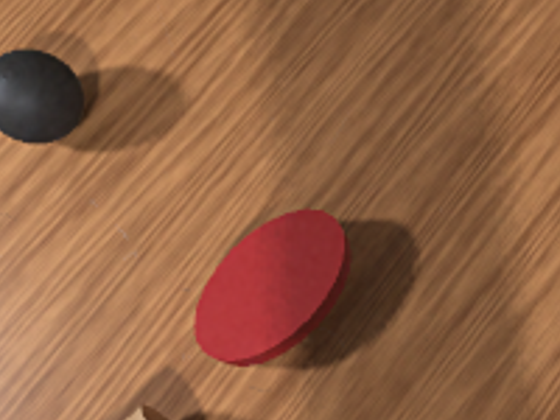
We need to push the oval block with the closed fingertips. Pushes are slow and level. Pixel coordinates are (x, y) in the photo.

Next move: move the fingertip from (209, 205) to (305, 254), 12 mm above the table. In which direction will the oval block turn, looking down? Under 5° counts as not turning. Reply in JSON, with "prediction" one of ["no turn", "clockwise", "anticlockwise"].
{"prediction": "clockwise"}
